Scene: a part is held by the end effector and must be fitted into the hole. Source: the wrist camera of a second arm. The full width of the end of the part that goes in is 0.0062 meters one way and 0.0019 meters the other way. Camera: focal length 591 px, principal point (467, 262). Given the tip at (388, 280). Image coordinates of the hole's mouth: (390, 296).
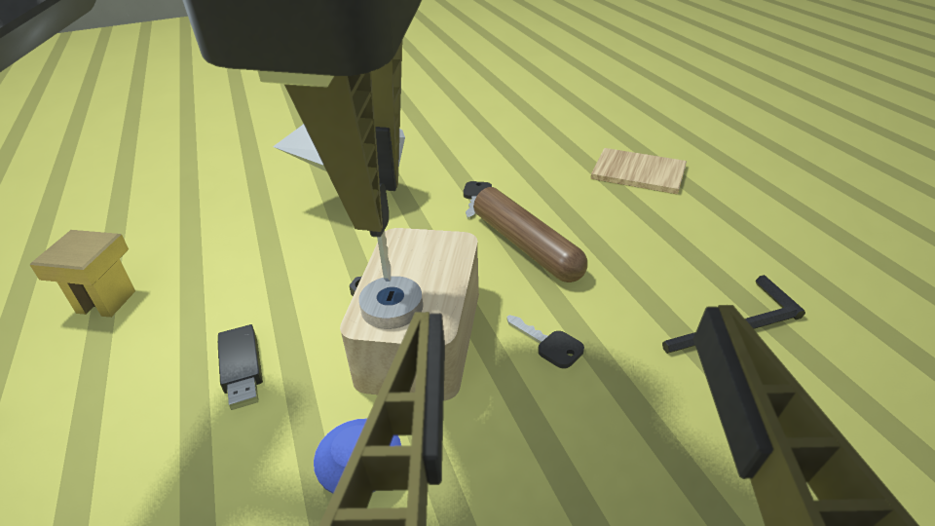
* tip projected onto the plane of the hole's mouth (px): (390, 293)
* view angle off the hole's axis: 49.1 deg
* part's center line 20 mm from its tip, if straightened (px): (382, 242)

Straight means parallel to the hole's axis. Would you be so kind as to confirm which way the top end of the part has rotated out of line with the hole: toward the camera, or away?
Away

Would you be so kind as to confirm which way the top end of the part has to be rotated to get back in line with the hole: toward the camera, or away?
Toward

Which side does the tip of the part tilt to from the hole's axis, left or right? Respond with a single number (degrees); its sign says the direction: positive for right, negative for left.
0.1
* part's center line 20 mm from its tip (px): (382, 239)
